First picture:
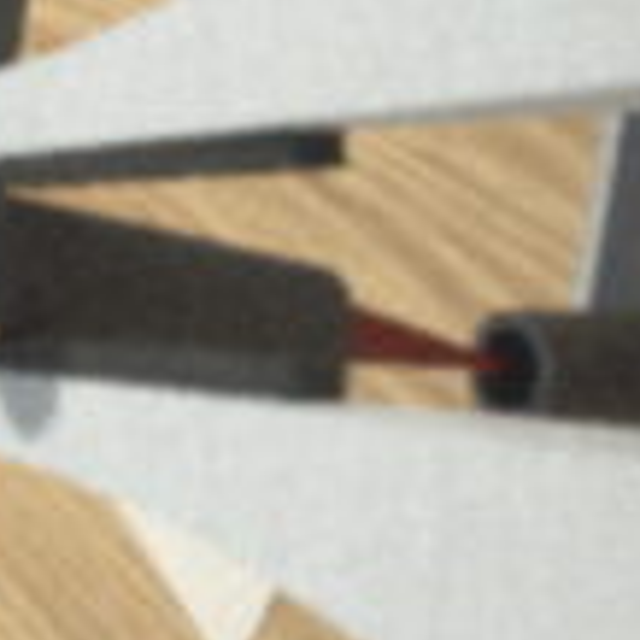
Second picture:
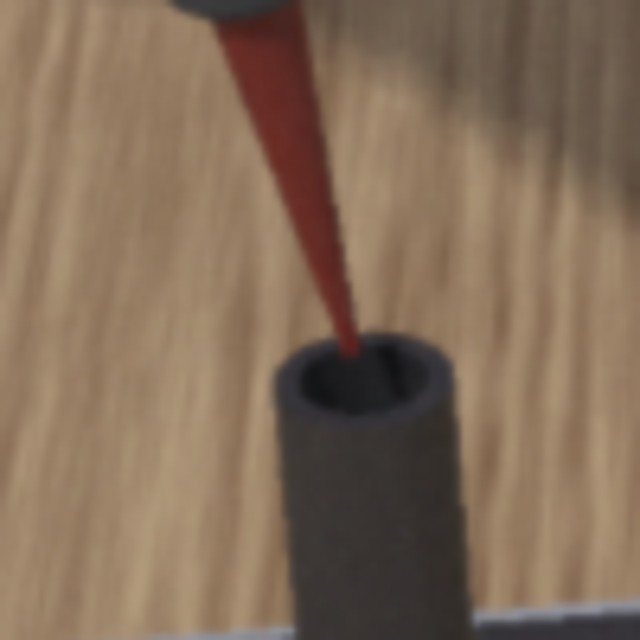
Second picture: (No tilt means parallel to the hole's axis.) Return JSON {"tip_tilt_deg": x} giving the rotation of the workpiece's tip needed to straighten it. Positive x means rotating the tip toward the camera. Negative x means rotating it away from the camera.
{"tip_tilt_deg": -3}
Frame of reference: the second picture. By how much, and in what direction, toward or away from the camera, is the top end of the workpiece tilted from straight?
3° away from the camera
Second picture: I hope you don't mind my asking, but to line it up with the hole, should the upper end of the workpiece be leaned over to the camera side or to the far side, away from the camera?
Camera side
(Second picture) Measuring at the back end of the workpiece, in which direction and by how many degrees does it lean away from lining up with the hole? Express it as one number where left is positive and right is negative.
+10°
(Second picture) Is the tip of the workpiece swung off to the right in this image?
Yes.
